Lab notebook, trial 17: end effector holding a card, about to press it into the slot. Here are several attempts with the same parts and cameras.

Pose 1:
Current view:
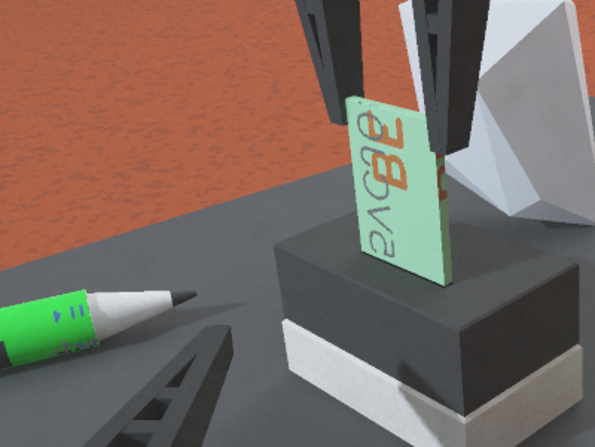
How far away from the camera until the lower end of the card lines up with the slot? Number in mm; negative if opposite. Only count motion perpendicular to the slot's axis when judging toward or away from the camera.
0.0
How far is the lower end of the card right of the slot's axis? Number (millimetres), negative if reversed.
0.0
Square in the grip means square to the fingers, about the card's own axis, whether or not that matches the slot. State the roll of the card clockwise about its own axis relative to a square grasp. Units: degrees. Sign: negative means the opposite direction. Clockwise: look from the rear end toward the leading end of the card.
0
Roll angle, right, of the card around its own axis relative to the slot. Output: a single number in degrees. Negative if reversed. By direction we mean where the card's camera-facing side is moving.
0
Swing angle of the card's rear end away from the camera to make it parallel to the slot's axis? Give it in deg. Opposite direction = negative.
0
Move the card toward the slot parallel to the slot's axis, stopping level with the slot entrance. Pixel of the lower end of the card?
(405, 267)
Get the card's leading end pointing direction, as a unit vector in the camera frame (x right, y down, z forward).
[0.07, 0.90, 0.43]
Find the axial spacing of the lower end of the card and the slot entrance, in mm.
0.1 mm

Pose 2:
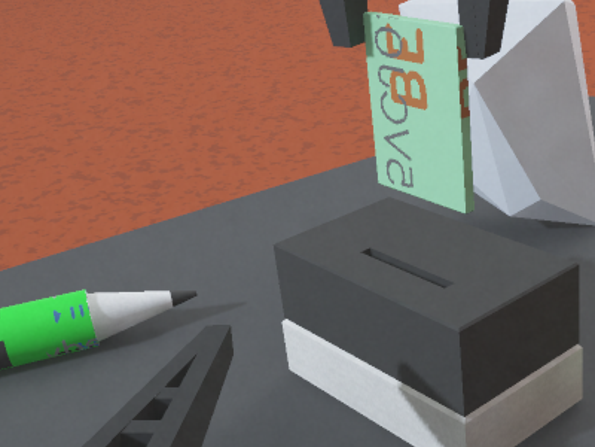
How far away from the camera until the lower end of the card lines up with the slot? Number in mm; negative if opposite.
5.4
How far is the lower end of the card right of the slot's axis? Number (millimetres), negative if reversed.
4.6
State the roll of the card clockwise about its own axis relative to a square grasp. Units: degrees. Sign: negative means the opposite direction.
15
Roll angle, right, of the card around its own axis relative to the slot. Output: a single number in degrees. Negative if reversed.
-2
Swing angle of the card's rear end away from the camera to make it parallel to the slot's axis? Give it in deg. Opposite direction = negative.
-1
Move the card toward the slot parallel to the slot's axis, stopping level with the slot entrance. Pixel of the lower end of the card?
(430, 277)
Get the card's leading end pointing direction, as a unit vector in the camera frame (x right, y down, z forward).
[0.06, 0.91, 0.41]
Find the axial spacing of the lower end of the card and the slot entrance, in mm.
16.6 mm

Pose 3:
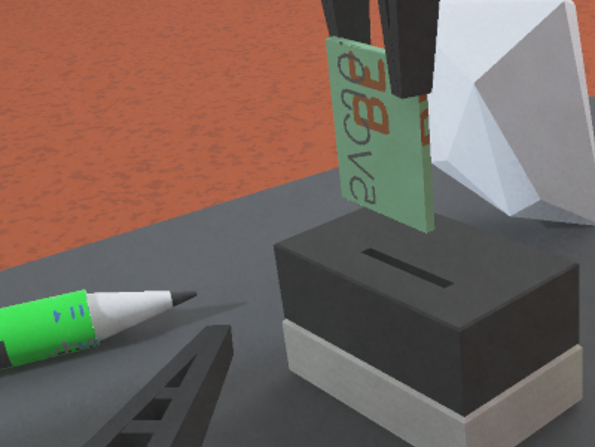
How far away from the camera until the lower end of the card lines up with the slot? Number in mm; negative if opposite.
-0.8
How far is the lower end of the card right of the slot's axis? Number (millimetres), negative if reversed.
-2.7
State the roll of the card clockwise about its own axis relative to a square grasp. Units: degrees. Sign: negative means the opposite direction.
-18
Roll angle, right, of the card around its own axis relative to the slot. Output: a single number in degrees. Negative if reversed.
1
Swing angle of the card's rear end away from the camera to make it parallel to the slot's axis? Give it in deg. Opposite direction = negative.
3
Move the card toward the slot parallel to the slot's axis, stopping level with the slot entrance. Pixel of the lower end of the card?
(391, 266)
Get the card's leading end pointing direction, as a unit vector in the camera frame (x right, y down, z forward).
[0.05, 0.88, 0.48]
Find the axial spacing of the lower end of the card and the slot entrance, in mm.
11.3 mm

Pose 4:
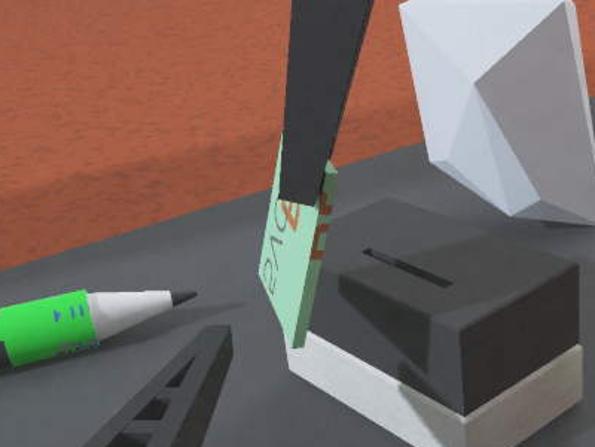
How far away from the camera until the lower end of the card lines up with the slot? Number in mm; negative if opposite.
15.7
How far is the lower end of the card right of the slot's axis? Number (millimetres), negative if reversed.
-23.9
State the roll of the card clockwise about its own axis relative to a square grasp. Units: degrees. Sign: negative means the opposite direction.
-24
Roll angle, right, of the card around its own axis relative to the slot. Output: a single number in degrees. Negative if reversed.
-21
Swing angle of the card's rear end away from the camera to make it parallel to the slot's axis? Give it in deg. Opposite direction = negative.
4
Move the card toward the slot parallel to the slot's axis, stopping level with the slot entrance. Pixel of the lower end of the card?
(281, 322)
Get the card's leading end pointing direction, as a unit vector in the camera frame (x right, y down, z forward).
[-0.23, 0.87, 0.43]
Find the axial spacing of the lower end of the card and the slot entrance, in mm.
2.6 mm

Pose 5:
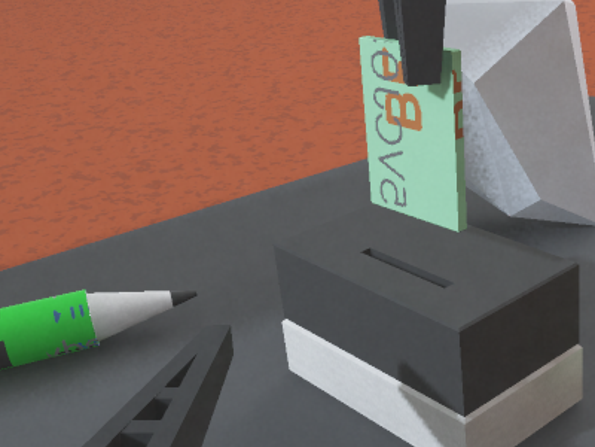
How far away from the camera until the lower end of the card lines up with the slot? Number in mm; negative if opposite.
2.7
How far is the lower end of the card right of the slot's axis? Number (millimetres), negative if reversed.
3.1
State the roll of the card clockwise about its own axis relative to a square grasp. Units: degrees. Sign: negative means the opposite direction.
-31
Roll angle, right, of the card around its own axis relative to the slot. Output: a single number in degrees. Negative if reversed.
0
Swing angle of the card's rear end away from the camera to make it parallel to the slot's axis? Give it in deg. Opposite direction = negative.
-3
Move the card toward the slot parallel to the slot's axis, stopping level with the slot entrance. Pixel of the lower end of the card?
(421, 272)
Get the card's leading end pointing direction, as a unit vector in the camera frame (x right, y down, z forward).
[0.04, 0.92, 0.38]
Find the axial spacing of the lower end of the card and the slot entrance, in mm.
11.8 mm

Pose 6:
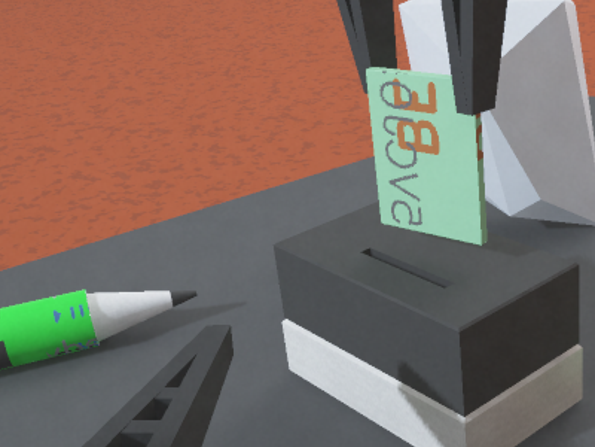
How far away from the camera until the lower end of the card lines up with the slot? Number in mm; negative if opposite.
-4.9
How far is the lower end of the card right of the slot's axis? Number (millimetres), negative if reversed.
5.9
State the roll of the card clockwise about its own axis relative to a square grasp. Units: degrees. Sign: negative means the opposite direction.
-15
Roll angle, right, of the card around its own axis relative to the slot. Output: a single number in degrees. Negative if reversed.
12
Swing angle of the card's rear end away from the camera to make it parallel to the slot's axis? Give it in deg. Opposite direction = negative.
0
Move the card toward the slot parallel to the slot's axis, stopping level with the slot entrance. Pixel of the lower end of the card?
(434, 253)
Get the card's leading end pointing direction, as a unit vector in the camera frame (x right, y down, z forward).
[0.07, 0.90, 0.42]
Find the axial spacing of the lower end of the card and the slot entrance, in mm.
4.6 mm

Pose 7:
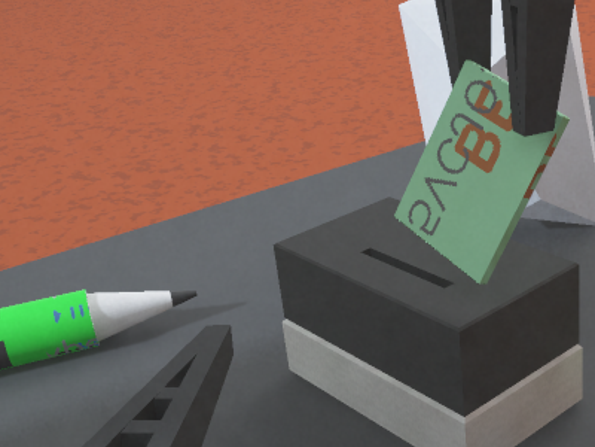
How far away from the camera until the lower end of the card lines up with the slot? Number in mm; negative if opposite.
10.7
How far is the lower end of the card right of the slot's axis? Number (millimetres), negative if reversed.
6.4
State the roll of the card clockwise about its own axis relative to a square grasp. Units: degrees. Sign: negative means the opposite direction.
-20
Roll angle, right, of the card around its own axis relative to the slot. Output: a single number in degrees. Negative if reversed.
-1
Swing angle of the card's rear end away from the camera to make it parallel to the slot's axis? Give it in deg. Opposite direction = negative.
-5
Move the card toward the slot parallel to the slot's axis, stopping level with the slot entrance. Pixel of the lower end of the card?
(441, 290)
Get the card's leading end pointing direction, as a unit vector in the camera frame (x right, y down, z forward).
[-0.42, 0.86, 0.29]
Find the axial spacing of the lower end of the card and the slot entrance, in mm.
8.3 mm
